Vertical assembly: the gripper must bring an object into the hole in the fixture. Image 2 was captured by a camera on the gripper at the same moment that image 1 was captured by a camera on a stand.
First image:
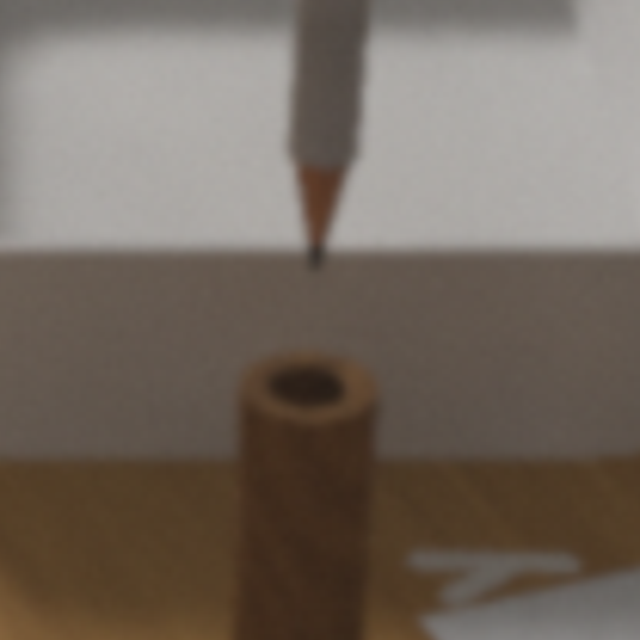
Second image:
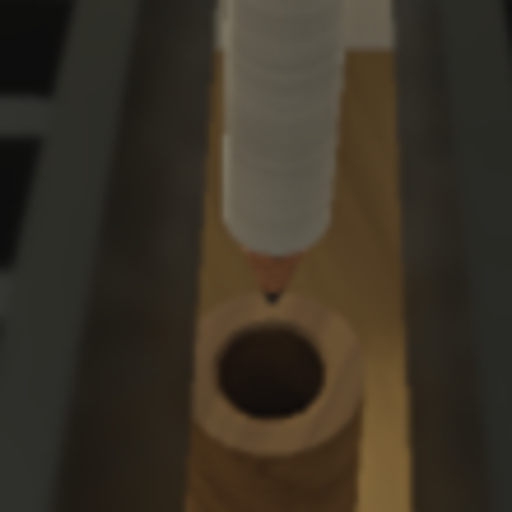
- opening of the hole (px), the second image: [271, 371]
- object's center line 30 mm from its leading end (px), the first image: [332, 20]
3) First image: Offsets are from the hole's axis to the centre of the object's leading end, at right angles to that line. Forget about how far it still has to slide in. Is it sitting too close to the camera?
Yes
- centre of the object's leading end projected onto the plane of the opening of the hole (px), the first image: [309, 393]
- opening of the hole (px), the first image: [308, 385]
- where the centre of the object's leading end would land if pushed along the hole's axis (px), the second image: [271, 389]
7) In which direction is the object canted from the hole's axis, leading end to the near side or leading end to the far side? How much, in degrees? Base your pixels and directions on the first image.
near side, 1 degree
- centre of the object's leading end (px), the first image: [315, 268]
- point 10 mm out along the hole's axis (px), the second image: [271, 318]
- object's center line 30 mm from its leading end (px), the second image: [282, 93]
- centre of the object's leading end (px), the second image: [272, 301]
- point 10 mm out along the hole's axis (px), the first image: [311, 308]
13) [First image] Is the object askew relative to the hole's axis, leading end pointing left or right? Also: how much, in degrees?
left, 1 degree
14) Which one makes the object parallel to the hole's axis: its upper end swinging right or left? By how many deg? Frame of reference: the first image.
left, 1 degree
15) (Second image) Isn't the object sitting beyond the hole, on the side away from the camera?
No
